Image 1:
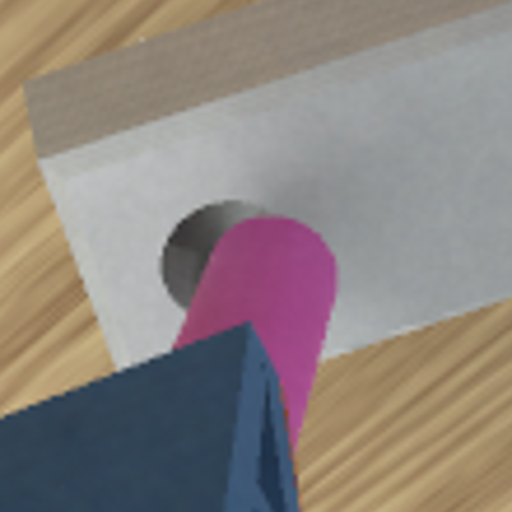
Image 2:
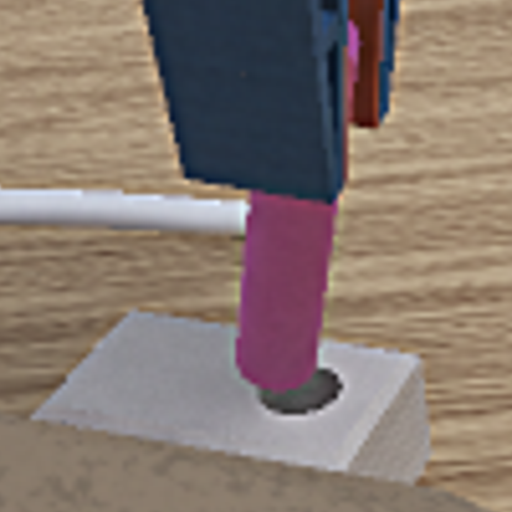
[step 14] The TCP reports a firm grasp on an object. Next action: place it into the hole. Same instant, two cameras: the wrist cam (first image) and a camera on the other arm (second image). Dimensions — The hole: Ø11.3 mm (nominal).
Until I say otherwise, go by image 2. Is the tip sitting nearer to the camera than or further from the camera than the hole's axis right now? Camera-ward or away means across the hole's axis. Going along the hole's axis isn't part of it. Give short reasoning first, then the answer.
Image 2: tip at (276,359), hole at (300,389)
Image 1: tip at (273,276), hole at (227,262)
Let g be the gap along the axis, d the offset away from image 2's camera, and s the offset to the right in image 2
s ≈ -2.5 mm
In image 2 it looks 4.5 mm out along the axis: 0.82 g + 0.57 d = 4.5
In image 1 it looks 3.2 mm across the axis (right is positive): 0.48 d - 0.88 s = 3.2
Solving: g = 4.0 mm, d = 2.1 mm
Answer: further
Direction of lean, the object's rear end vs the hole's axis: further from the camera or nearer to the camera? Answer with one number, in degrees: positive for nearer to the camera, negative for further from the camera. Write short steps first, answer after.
If it were straight, the object would be seen about 56° from end-on
It's seen about 41° from end-on
Its rear end leans 56 - 41 = 15° nearer to the camera, so its tip points further from the camera
Answer: +15
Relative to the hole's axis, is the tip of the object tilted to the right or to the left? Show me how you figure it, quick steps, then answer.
Tip at (276,359)
20 mm back along its center line: (287,255)
If it were straight, that would be at (254,231)
The difference has a component of 28.3 px to the right
At about 7.95 px/mm, that's 28.3 / 7.95 = 3.6 mm
Its rear end leans asin(3.6 / 20) = 10° that way, so its tip points to the left
Answer: left
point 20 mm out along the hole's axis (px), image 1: (270,381)
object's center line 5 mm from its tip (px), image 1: (264,301)
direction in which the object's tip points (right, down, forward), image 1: [0.15, -0.51, 0.85]
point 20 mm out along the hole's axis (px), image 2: (279,263)
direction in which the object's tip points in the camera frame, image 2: [-0.17, 0.63, 0.75]
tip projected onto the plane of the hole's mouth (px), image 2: (280,384)
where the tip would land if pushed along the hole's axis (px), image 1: (264,254)
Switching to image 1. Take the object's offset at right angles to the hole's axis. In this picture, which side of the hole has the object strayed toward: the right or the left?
It has strayed toward the right.
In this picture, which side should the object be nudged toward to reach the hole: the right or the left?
It should be nudged toward the left.
